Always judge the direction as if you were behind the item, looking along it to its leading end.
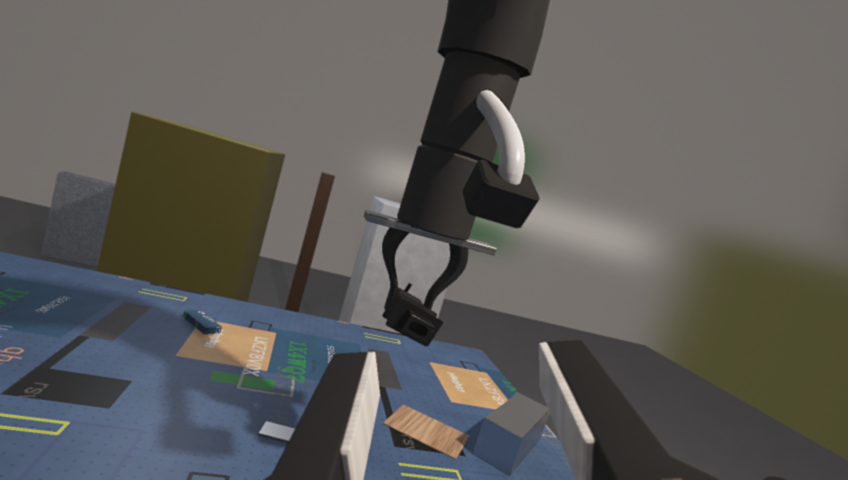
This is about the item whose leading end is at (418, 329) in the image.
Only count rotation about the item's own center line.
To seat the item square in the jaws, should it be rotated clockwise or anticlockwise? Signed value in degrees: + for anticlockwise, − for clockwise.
-16
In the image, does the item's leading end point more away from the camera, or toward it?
toward
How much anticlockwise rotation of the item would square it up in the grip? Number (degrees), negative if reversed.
-16
